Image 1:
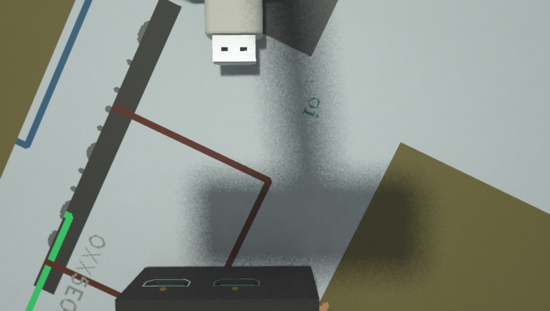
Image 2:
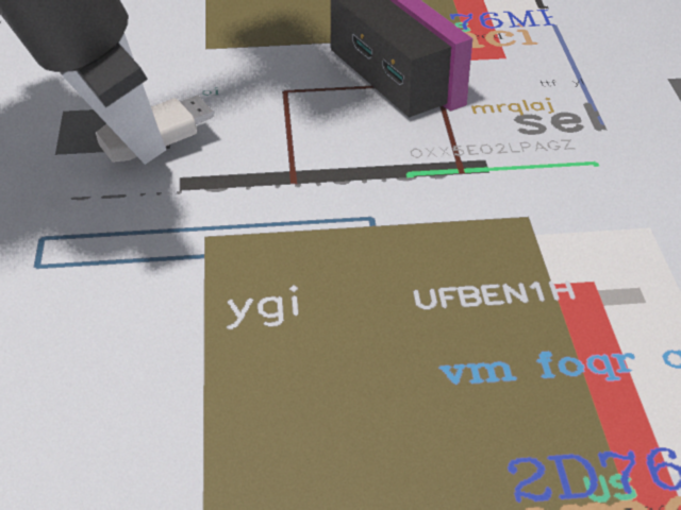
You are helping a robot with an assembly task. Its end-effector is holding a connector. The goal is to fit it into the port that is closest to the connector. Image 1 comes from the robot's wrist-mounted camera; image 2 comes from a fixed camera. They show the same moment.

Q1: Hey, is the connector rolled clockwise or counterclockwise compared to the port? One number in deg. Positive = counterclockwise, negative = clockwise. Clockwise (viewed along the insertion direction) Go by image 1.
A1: 1

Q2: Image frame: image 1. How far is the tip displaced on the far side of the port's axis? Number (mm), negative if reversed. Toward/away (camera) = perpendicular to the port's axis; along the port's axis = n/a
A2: 4.3
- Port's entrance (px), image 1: (236, 282)
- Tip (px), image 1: (234, 63)
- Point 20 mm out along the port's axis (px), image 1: (235, 223)
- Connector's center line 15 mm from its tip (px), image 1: (234, 18)
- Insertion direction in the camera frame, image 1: [0.01, 1.00, 0.08]
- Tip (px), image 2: (206, 107)
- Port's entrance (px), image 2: (362, 47)
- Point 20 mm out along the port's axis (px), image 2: (321, 60)
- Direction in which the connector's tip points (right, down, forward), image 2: [0.85, -0.40, 0.34]
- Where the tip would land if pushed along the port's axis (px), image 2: (362, 56)
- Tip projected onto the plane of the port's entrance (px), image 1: (238, 277)

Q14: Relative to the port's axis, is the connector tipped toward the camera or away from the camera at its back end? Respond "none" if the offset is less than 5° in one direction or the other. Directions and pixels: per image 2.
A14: none
